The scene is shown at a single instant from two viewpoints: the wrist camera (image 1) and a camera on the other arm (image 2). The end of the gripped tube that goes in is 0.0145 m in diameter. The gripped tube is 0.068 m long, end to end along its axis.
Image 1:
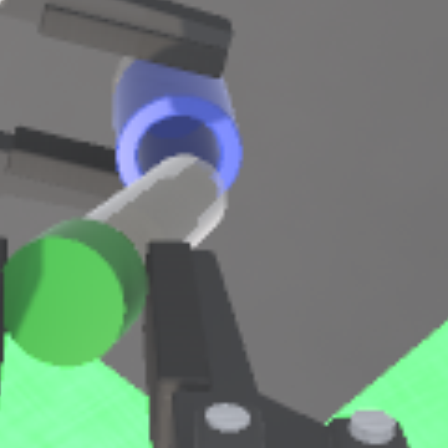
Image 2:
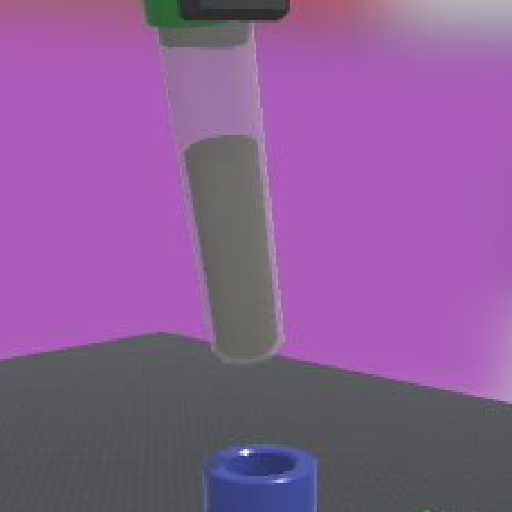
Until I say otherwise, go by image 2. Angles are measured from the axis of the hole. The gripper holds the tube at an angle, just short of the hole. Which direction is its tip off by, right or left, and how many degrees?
Right, 5 degrees
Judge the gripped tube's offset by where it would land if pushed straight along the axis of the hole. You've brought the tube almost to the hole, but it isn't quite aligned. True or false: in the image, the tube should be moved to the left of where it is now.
False
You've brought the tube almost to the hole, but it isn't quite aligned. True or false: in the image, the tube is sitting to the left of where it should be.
True
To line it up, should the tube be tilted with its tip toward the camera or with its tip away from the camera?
Tilt it 20° with its tip toward the camera.
